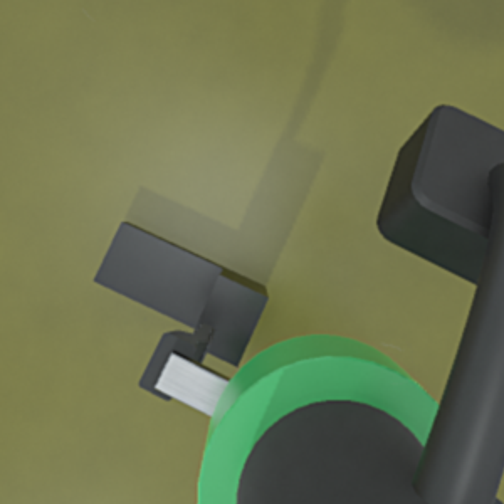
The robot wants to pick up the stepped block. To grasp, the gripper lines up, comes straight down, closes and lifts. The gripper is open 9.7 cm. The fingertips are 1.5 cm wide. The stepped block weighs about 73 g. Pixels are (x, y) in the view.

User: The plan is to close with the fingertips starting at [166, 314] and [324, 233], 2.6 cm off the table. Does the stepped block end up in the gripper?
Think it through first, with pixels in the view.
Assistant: Way in: clear.
The fingers overlap it by 2.0 cm from their tips.
They meet a corner or a slope.
That's too steep for friction to hold.
Answer: No
